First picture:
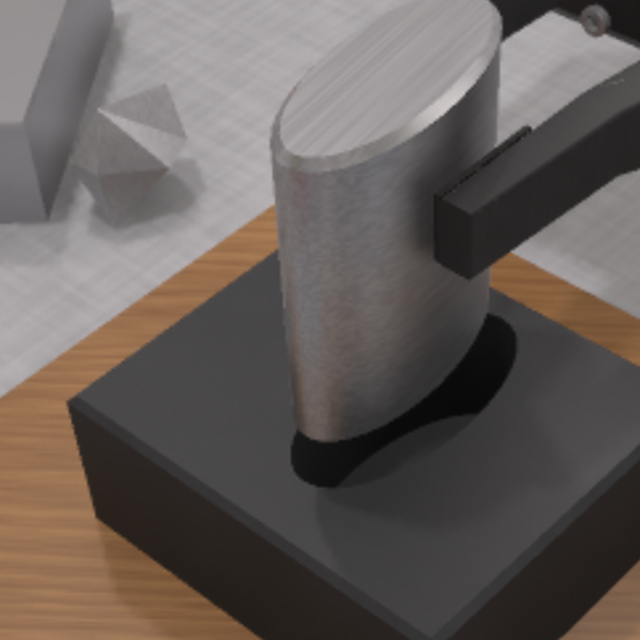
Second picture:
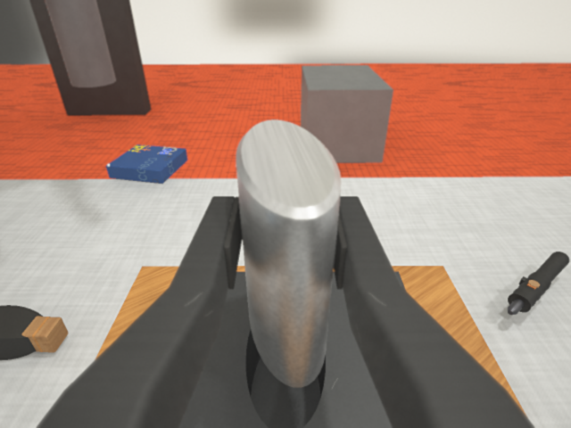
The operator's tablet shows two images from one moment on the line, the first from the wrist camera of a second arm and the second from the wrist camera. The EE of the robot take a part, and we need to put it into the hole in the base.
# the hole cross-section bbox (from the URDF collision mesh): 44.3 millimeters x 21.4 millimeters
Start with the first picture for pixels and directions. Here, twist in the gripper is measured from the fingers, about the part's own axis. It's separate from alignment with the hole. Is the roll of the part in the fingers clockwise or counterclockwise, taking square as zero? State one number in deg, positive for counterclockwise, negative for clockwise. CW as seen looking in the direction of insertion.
9
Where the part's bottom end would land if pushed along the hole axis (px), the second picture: (285, 341)

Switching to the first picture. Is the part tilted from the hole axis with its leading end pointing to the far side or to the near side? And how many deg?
Near side, 1 degree

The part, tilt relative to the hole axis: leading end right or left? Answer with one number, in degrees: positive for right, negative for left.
-1

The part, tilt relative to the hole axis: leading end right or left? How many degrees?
Left, 1 degree

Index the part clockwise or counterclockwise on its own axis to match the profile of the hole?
Clockwise

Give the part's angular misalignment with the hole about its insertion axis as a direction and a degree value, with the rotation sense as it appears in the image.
anticlockwise 9 deg

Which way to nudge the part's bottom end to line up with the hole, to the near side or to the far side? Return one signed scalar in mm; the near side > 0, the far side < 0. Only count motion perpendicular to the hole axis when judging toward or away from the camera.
-1.9

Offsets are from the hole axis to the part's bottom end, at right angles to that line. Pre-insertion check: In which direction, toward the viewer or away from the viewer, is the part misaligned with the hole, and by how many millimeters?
Toward the viewer, 1.9 mm
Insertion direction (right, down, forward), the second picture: [0.00, 0.84, 0.54]
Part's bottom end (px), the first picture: (393, 353)

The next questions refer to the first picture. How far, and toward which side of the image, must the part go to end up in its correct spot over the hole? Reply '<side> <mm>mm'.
right 1.7mm

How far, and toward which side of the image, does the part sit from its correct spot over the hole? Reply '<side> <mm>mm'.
left 1.7mm
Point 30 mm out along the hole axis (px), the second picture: (285, 264)
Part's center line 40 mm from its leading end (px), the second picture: (285, 180)
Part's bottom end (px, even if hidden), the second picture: (285, 315)
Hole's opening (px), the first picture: (406, 396)
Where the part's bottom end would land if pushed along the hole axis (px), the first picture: (395, 405)
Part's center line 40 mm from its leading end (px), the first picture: (390, 110)
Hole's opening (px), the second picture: (285, 349)
